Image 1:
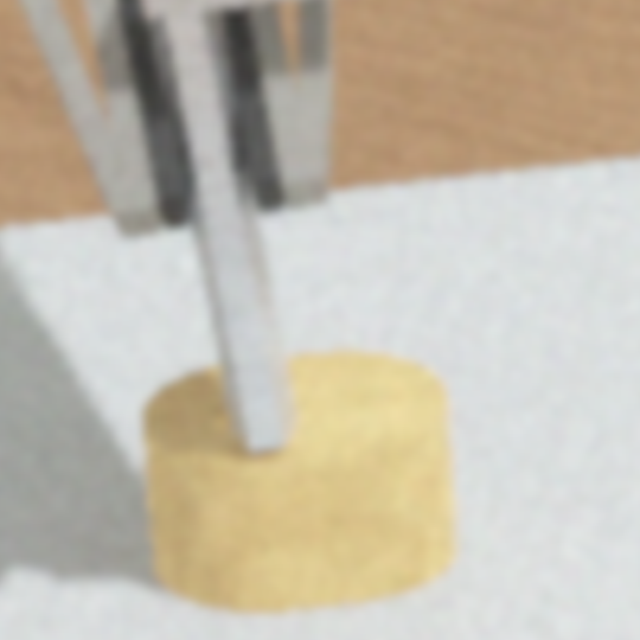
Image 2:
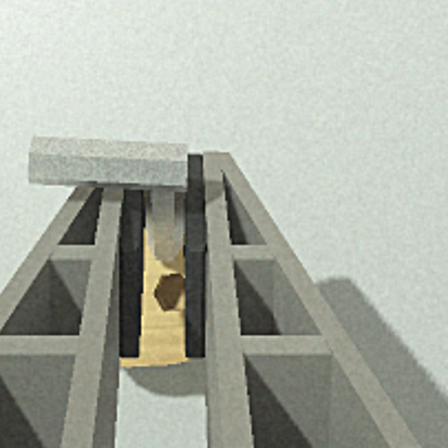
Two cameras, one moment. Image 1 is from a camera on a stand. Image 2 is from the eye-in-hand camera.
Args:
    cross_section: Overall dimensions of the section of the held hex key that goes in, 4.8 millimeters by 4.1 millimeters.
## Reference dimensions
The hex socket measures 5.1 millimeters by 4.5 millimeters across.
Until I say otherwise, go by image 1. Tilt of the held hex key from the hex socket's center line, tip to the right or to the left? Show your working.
Tip at [266, 432]
30 mm back along its center line: [198, 83]
If it were straight, that would be at [232, 33]
The difference has a component of 38.2 px to the left
At about 14.75 px/mm, that's 38.2 / 14.75 = 2.6 mm
Its tail end leans asin(2.6 / 30) = 5° that way, so its tip points to the right
Final answer: right

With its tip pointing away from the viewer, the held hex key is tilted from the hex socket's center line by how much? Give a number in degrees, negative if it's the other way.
12

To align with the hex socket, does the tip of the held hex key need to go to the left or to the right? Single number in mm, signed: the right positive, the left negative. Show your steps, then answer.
Tip at [266, 432], hex socket at [249, 412]
Gap along the axis ≈ 1.2 mm
Pushed straight in, it lands at [268, 448]
Its miss has a component of 15.9 px to the right
Scale that way ≈ 13.99 px/mm
Offset = 15.9 / 13.99 = 1.1 mm
Final answer: -1.1

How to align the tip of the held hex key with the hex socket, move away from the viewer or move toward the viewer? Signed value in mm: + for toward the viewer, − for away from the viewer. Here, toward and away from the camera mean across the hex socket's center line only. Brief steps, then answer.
Tip at [266, 432], hex socket at [249, 412]
Gap along the axis ≈ 1.2 mm
Pushed straight in, it lands at [268, 448]
Its miss has a component of 37.1 px toward the viewer
Scale that way ≈ 6.42 px/mm
Offset = 37.1 / 6.42 = 5.8 mm
Final answer: -5.8
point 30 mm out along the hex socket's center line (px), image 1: [214, 16]
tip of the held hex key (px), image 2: [165, 244]
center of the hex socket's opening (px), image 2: [172, 292]
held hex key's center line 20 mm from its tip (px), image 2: [164, 209]
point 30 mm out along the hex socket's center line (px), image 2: [144, 308]
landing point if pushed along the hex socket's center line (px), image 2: [166, 244]
